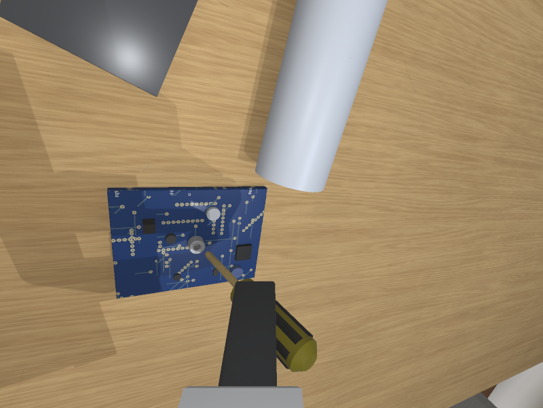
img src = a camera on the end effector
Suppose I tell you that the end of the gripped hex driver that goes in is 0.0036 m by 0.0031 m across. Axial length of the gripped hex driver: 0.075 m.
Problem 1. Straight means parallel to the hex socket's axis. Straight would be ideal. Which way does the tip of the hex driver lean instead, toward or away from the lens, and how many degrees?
Toward the lens, 3.9°
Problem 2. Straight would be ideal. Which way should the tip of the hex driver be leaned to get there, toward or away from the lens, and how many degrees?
Away from the lens, 3.9°
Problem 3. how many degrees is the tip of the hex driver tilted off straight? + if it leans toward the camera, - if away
+3.9°
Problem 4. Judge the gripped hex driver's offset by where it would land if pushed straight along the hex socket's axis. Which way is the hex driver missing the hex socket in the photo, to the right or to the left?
It's missing it to the right.
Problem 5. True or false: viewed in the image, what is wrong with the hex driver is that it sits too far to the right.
True
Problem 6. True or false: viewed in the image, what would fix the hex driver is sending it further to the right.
False
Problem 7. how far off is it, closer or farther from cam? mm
farther, 4.5 mm
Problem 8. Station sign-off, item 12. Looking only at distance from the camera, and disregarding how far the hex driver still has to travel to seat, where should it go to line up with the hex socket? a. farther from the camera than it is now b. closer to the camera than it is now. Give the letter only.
b
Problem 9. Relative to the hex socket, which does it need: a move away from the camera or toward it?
toward
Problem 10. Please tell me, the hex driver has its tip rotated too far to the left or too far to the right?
Too far to the left.
